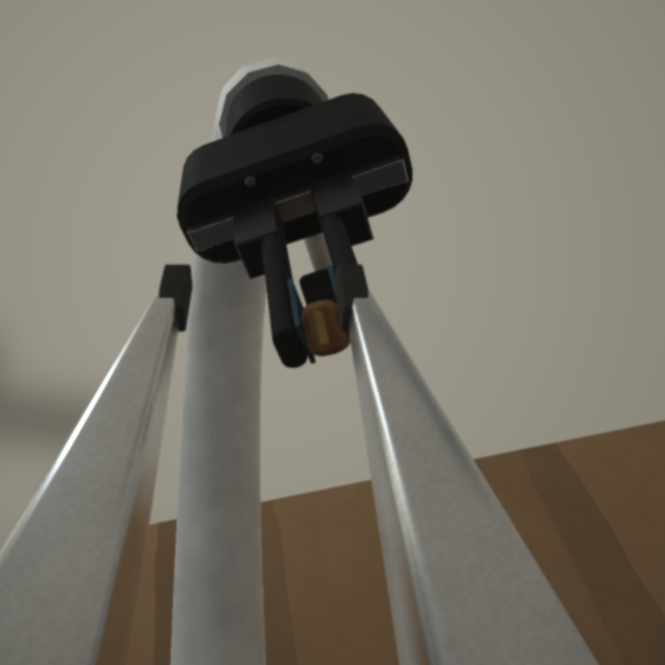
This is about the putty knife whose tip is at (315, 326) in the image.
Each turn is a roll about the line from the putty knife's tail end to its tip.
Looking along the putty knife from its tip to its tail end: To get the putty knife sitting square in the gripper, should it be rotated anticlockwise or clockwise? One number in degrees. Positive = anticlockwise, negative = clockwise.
4
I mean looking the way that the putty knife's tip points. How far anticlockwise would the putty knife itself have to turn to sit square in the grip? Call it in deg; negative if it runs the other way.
-4
